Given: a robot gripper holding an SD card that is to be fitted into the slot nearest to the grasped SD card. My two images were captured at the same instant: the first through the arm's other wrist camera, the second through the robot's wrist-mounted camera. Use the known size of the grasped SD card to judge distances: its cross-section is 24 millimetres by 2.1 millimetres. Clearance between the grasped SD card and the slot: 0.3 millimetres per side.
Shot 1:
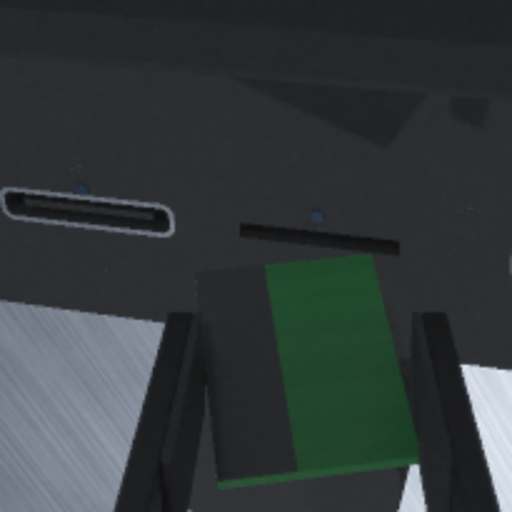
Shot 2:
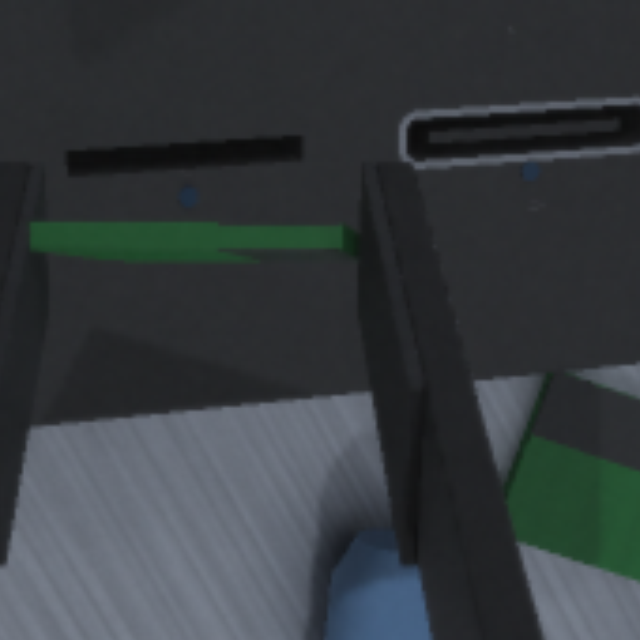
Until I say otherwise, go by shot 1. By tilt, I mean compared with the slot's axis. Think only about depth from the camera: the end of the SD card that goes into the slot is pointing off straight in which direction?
Toward the camera
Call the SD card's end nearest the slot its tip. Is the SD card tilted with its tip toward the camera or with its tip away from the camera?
It's tilted 6° with its tip toward the camera.
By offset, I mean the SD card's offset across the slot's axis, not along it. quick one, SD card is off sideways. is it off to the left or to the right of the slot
to the left
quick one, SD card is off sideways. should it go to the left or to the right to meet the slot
to the right
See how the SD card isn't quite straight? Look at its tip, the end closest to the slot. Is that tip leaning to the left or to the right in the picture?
Left
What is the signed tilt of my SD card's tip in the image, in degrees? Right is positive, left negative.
-26°
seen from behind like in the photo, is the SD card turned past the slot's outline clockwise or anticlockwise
clockwise
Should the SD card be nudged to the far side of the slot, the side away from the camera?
Yes
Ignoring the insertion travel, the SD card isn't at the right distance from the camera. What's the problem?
It's too close to the camera.
